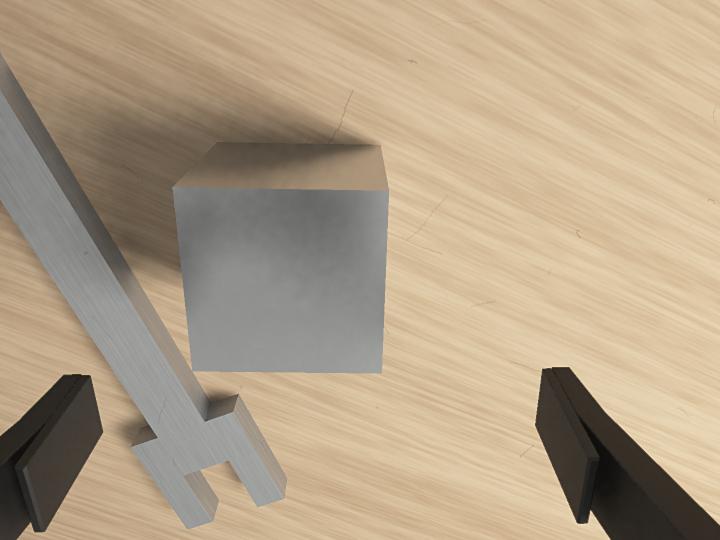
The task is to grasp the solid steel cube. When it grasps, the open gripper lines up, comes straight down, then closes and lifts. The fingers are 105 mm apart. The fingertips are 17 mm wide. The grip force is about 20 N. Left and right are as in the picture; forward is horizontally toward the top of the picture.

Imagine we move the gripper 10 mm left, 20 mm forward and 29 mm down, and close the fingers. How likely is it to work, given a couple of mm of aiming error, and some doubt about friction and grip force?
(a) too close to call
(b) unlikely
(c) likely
c

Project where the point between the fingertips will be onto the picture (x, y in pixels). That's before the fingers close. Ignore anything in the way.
(285, 272)

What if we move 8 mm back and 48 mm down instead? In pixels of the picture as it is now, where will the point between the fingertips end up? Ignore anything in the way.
(327, 329)

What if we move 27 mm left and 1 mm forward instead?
(204, 397)
